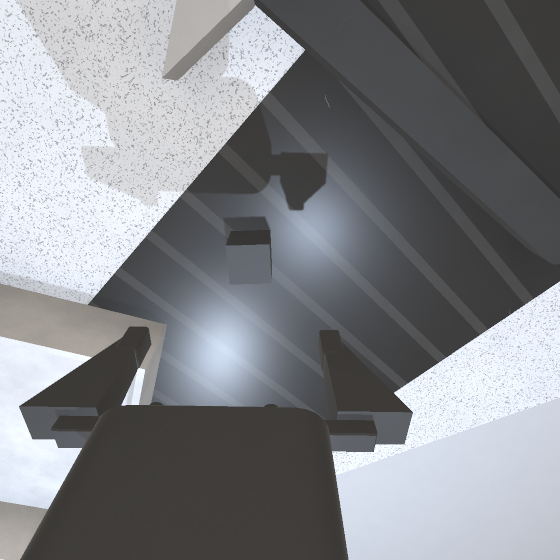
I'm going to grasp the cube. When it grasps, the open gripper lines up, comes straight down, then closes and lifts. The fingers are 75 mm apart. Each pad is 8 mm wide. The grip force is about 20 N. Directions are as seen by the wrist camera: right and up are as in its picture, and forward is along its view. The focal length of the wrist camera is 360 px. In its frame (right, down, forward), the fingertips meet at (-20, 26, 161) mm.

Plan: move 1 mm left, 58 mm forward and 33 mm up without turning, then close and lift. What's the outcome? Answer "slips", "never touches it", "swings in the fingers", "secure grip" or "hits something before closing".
never touches it
